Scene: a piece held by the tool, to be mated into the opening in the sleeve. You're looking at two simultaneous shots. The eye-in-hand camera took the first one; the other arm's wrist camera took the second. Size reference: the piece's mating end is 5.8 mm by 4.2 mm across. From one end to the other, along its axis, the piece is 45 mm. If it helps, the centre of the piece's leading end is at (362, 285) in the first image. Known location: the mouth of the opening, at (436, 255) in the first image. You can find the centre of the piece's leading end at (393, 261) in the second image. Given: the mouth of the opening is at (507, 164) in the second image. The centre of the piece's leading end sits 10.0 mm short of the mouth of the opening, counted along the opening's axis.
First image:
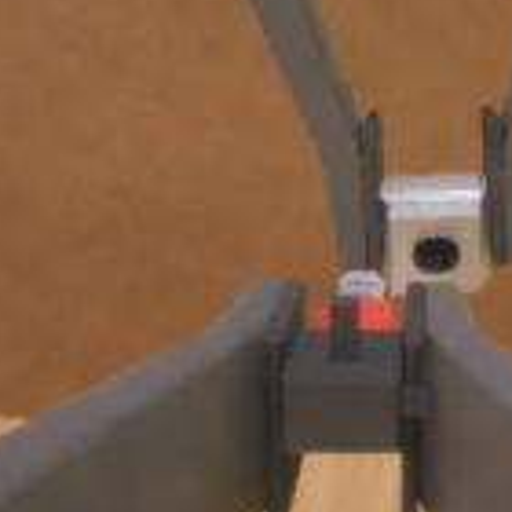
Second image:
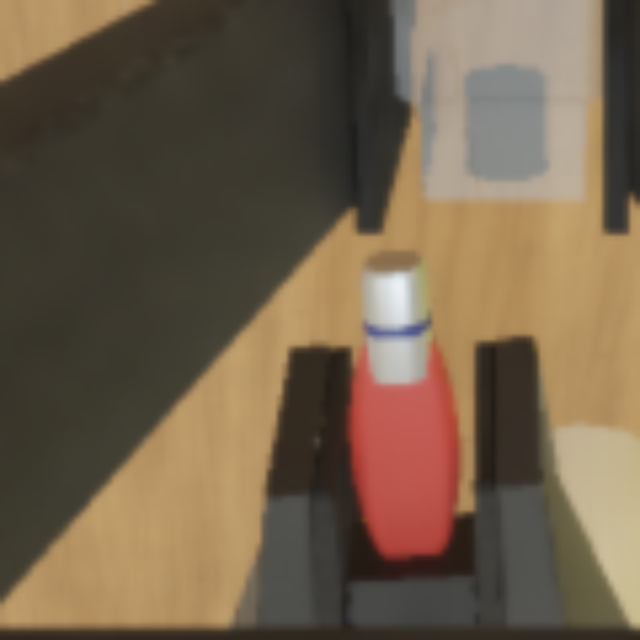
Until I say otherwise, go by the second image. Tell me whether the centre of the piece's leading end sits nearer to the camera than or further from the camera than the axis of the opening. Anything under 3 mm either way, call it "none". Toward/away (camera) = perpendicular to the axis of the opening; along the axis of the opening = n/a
none

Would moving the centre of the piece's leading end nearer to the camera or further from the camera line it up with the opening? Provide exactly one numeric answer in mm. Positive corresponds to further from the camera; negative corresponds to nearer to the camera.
-2

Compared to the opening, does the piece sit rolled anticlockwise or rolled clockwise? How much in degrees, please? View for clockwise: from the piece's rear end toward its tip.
Clockwise, 4°

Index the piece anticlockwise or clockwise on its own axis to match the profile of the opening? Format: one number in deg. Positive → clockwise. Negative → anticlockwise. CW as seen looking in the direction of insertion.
-4
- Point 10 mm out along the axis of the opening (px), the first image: (436, 275)
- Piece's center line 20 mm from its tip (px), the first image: (354, 333)
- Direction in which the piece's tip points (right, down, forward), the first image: [-0.02, -0.28, 0.96]
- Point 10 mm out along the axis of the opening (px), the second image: (510, 267)
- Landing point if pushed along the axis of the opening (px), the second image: (388, 158)
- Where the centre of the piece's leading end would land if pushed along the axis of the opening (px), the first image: (365, 265)

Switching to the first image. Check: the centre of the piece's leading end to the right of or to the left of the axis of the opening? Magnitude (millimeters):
Left, 10 mm

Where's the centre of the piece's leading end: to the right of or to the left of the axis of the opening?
Left
